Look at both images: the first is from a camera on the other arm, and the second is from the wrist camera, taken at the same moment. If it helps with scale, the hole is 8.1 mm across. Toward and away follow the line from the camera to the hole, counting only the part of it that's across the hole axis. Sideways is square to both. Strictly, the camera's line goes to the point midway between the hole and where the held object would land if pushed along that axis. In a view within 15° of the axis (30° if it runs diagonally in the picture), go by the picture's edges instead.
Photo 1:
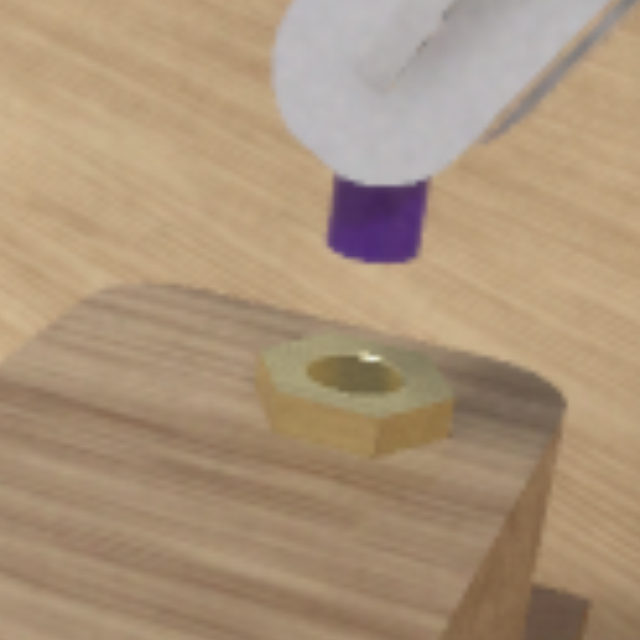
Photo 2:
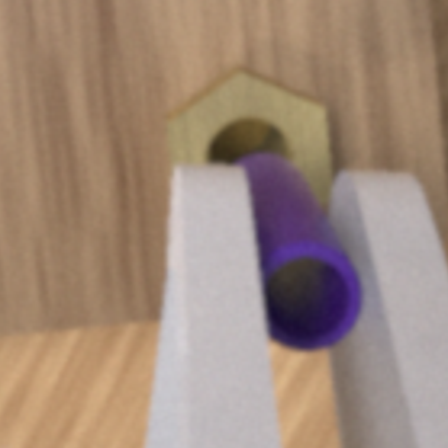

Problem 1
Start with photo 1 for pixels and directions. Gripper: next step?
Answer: It's lined up and straight, so push it straight in.
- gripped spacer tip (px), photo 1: [372, 246]
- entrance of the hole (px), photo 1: [354, 372]
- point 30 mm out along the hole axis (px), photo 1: [404, 27]
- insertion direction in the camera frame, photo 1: [-0.04, 0.93, 0.38]
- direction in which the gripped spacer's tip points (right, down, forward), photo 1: [-0.04, 0.93, 0.38]
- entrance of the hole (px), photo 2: [250, 161]
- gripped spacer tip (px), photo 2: [264, 197]
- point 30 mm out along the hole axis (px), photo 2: [298, 274]
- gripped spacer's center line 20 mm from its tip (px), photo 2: [299, 282]
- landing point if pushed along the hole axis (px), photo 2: [249, 161]
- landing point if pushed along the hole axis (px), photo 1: [354, 373]
